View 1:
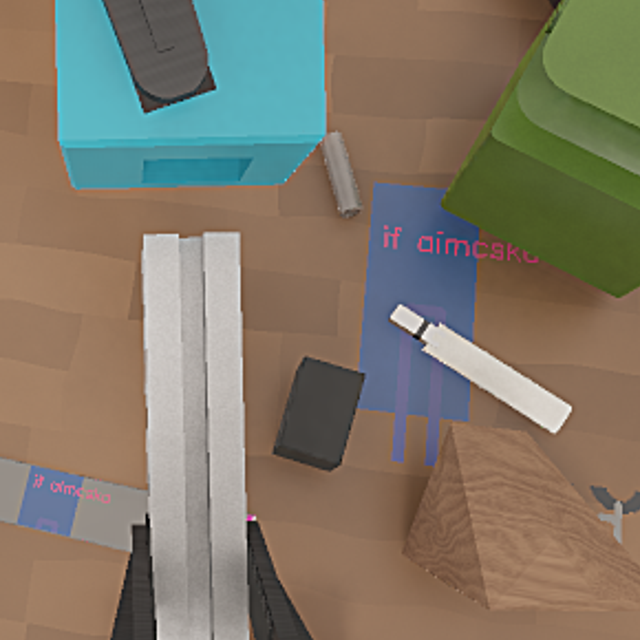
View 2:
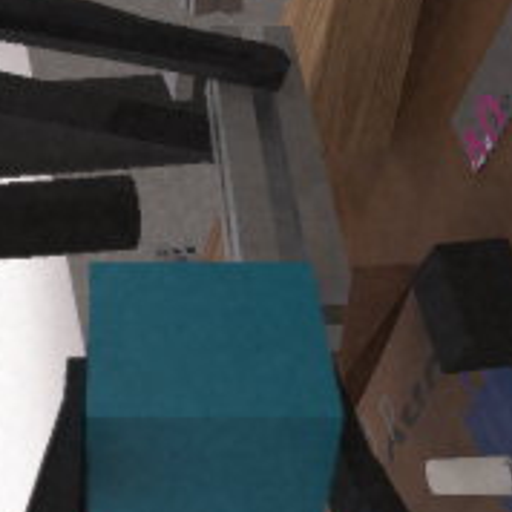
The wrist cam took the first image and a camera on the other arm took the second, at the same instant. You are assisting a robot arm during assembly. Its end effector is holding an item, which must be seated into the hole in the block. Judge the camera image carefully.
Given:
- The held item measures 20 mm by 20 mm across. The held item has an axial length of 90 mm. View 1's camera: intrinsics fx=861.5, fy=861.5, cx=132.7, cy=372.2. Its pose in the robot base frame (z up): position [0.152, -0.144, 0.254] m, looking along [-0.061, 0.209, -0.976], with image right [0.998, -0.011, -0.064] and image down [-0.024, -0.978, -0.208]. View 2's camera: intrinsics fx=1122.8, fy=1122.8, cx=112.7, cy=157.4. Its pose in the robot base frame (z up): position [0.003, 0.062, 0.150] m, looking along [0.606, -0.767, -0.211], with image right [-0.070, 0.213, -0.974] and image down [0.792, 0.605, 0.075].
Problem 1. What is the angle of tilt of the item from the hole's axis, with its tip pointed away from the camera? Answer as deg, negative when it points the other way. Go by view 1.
0

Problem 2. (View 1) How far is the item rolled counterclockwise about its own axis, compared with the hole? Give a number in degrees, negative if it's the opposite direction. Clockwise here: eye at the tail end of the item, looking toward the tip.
0

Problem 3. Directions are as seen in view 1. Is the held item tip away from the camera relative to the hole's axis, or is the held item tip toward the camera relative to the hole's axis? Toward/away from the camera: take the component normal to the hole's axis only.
away

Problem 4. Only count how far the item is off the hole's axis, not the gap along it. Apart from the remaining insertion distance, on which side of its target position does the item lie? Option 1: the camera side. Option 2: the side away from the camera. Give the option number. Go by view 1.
2
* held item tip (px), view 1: (187, 240)
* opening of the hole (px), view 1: (194, 171)
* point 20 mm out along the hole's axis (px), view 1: (197, 270)
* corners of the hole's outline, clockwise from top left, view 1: (143, 159), (254, 157), (239, 181), (141, 183)
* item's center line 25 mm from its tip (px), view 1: (190, 354)
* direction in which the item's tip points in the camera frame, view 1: [-0.02, -1.00, 0.00]
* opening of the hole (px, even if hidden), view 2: (208, 362)
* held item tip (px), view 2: (292, 314)
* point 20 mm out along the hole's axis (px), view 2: (201, 285)
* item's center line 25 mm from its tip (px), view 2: (277, 228)
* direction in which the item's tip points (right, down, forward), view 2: [0.00, 0.61, -0.79]
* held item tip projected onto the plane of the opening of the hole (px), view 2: (300, 360)
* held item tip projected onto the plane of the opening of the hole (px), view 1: (186, 188)

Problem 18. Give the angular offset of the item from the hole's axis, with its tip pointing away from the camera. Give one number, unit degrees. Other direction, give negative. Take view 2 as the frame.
0
